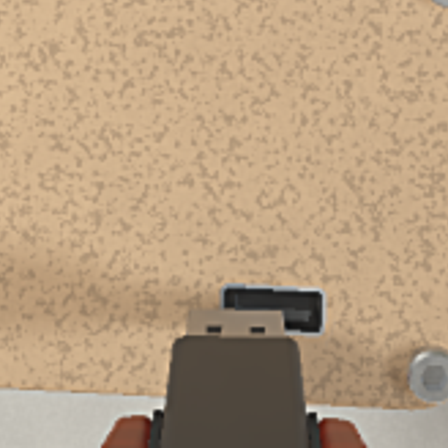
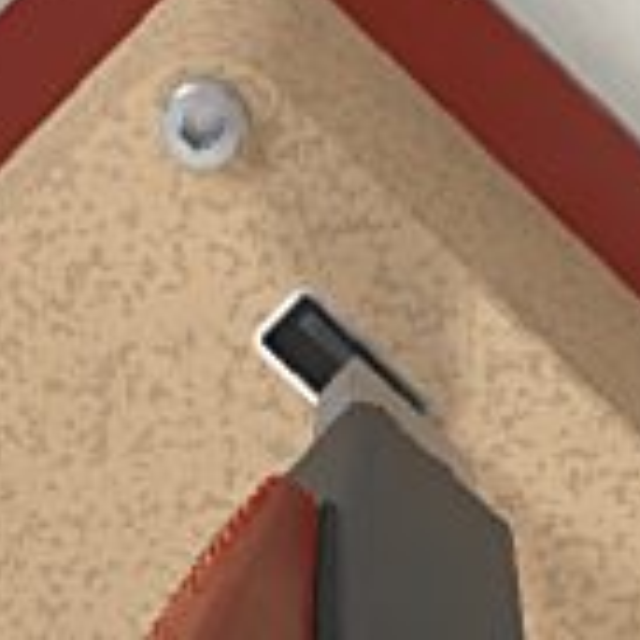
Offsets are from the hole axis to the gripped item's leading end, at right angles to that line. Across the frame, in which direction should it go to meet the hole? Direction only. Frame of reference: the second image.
left
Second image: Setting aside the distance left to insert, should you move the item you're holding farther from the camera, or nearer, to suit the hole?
Nearer
